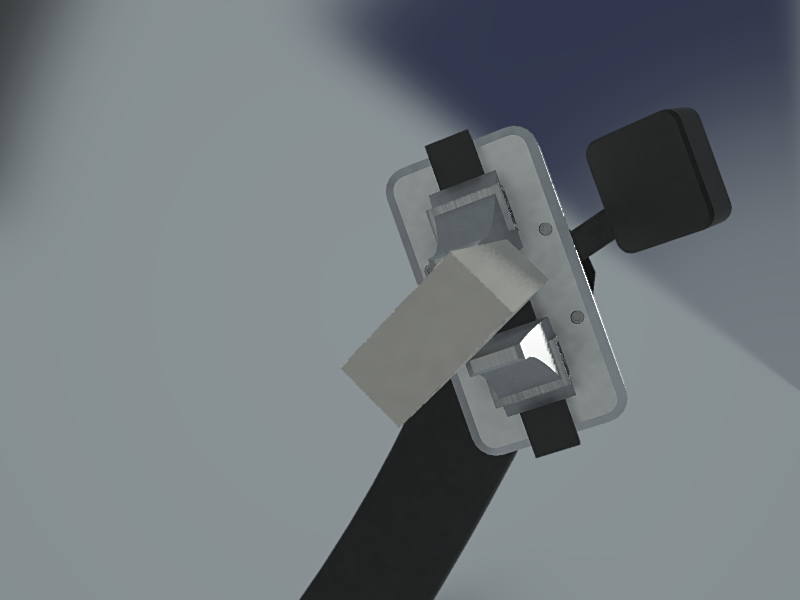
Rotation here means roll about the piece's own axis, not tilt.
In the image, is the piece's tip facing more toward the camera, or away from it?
toward

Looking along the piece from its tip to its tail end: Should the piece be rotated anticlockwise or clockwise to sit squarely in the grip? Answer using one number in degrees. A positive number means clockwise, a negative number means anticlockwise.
26

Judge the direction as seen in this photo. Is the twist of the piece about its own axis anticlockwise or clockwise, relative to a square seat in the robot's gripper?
anticlockwise
